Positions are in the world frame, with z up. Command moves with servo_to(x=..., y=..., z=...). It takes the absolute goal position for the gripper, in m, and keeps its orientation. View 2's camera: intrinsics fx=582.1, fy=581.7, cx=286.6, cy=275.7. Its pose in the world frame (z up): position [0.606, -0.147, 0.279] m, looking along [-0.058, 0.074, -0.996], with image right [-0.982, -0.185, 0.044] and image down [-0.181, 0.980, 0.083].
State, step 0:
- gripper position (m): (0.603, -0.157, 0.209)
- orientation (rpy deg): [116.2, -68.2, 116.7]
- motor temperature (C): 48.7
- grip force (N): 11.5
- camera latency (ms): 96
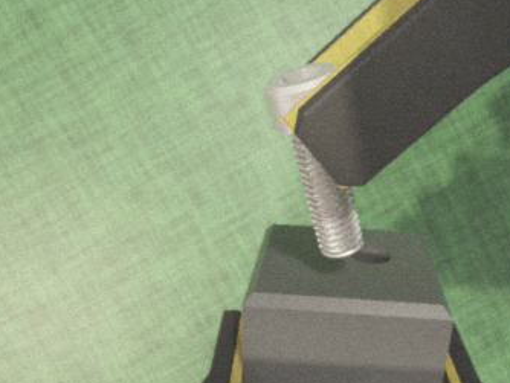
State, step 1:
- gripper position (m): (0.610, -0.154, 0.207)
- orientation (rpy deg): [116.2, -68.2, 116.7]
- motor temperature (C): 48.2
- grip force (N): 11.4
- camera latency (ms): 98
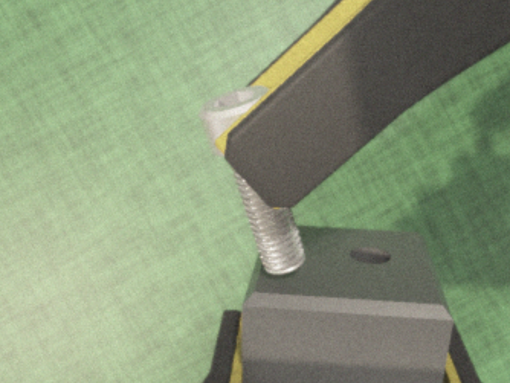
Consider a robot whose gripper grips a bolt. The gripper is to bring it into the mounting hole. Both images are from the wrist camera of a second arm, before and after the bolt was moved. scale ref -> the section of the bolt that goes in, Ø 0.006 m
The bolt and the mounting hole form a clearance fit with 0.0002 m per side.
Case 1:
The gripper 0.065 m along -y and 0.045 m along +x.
servo_to(x=0.655, y=-0.219, z=0.207)
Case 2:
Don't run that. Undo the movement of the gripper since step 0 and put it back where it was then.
servo_to(x=0.603, y=-0.157, z=0.209)
